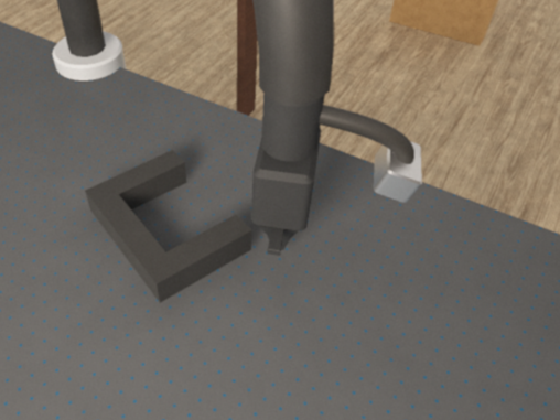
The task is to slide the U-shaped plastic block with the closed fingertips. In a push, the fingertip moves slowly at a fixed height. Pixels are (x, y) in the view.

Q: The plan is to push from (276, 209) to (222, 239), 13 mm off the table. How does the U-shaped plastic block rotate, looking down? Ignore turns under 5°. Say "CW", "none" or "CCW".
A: CW
